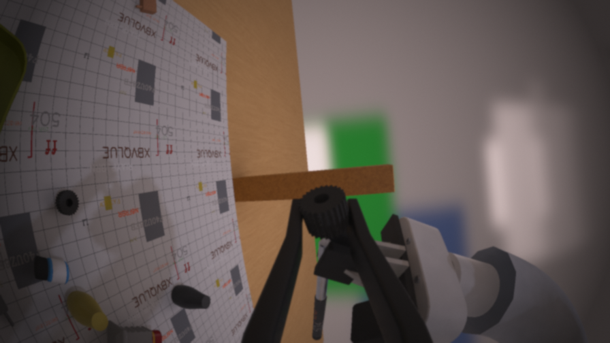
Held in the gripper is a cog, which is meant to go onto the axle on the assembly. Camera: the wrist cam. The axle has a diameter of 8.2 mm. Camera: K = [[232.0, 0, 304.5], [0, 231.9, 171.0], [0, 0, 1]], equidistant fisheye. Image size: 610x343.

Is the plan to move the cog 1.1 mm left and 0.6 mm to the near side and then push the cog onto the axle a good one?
Not yet. Swing the cog's back end 16° right and 2° to the far side, pivoting on its leading end. Then make that move, and push it straight on.
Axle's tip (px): (325, 242)
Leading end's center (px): (328, 223)
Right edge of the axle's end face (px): (331, 242)
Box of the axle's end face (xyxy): [319, 238, 331, 246]
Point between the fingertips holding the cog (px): (324, 210)
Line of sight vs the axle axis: 46°
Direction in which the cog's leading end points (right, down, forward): [0.28, 0.85, 0.44]
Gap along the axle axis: 14.3 mm
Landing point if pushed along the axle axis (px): (327, 241)
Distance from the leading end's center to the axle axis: 1.3 mm
